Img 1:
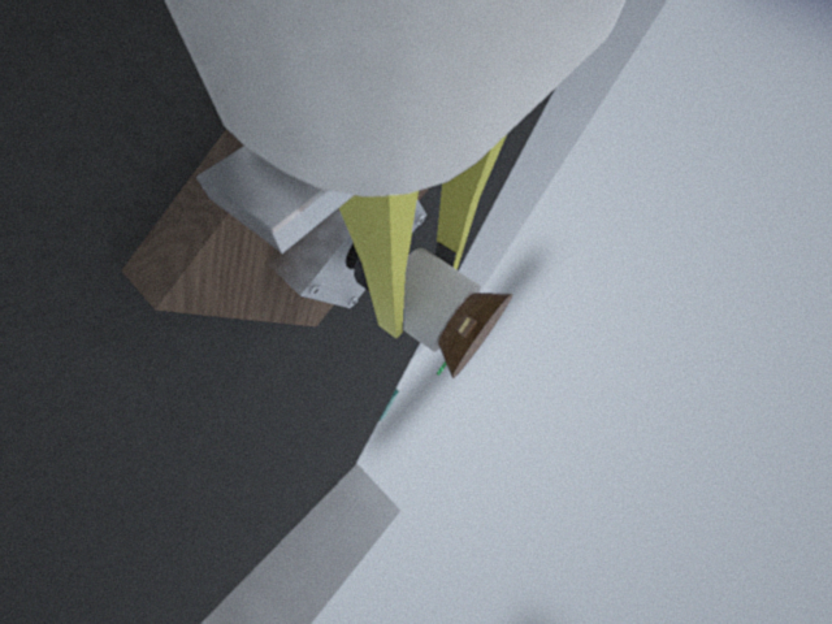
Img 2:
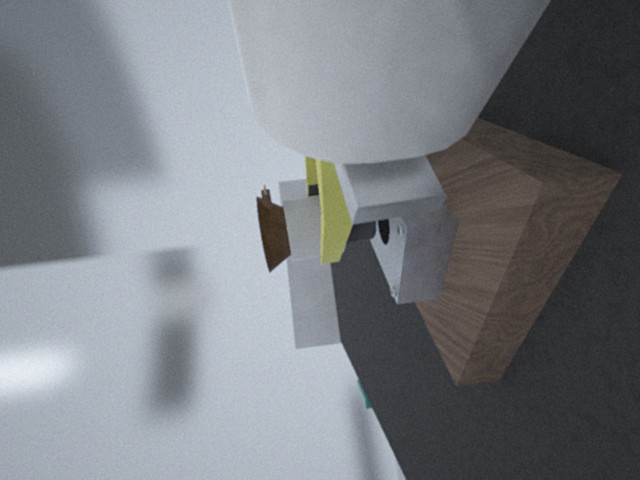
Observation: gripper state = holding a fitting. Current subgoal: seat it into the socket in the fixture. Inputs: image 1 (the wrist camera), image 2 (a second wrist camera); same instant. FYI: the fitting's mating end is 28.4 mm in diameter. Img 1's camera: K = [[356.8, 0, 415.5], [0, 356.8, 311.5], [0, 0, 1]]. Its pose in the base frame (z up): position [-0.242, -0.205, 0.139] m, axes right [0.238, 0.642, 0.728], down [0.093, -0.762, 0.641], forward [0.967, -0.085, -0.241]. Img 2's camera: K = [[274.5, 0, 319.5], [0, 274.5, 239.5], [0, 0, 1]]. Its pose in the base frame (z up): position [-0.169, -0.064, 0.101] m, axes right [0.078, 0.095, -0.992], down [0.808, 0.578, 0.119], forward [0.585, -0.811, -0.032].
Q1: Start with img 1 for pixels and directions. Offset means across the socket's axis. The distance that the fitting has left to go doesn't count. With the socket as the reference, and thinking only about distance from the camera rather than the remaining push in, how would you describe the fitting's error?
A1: Closer to the camera than the target
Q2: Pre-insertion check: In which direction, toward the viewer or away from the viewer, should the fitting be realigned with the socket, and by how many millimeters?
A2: Away from the viewer, 4 mm
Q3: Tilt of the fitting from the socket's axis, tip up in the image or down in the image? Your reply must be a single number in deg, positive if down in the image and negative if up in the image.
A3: 5.7
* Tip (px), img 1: (371, 259)
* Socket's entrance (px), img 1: (365, 248)
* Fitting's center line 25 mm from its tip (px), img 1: (409, 286)
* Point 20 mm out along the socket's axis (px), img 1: (392, 271)
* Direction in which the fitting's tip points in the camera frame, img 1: [-0.78, -0.56, 0.26]
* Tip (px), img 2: (369, 217)
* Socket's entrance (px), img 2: (383, 223)
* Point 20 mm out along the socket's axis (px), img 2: (352, 226)
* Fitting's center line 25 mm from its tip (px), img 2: (331, 223)
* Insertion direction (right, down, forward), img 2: [0.99, -0.12, 0.03]
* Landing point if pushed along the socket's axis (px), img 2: (382, 216)
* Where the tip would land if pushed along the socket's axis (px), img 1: (360, 249)
